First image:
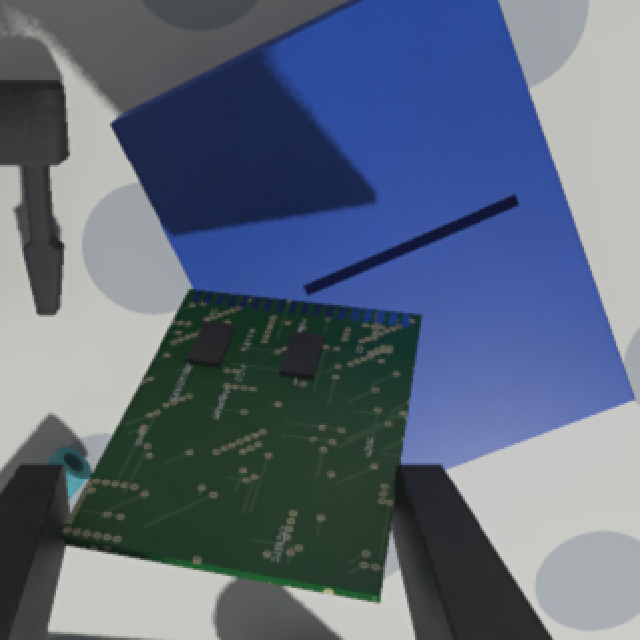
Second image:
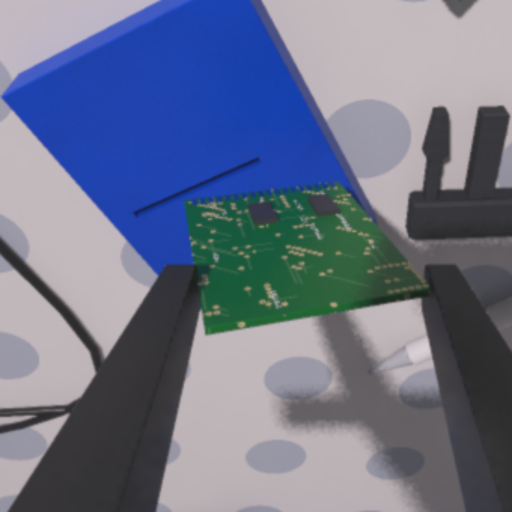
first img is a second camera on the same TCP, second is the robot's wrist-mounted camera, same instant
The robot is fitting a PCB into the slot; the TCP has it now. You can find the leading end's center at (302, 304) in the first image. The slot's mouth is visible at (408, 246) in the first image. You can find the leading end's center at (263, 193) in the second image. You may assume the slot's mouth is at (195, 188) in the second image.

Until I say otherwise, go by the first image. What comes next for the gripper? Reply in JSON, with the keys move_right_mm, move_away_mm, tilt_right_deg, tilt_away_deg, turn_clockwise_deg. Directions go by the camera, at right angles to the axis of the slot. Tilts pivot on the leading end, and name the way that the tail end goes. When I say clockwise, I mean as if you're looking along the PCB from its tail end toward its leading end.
{"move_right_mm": 19.5, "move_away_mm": -1.0, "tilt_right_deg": 15, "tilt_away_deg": -11, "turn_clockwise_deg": -26}

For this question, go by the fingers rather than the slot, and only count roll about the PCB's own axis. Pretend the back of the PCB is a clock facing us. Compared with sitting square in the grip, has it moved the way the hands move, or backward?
It has moved backward, 2°.

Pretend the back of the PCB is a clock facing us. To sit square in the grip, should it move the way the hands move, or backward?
It should move the way the hands move, 2°.
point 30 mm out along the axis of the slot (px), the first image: (436, 304)
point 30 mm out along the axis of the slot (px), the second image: (182, 265)
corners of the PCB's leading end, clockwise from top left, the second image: (183, 199), (337, 180), (337, 186), (184, 206)
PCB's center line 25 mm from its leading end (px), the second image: (284, 234)
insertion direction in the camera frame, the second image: [-0.05, -0.58, 0.82]
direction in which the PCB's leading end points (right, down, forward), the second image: [-0.25, -0.33, 0.91]
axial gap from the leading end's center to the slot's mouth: 0.0123 m
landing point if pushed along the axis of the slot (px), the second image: (263, 165)
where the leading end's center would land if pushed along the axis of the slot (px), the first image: (300, 281)
